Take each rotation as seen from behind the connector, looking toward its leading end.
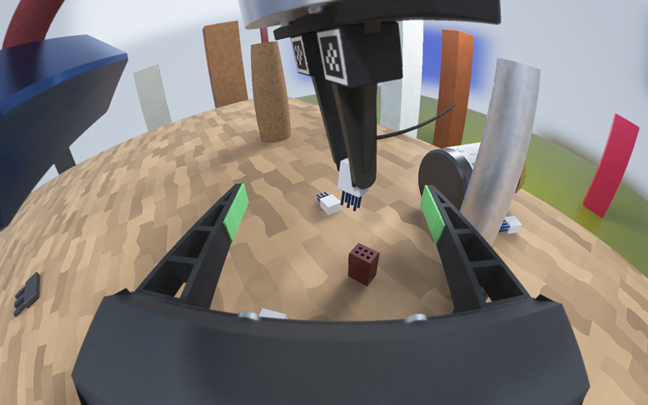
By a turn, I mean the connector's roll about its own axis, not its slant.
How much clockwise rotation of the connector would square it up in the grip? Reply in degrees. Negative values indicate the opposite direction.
31

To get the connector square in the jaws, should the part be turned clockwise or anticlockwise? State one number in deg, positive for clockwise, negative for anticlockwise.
31

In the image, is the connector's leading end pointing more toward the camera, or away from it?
away
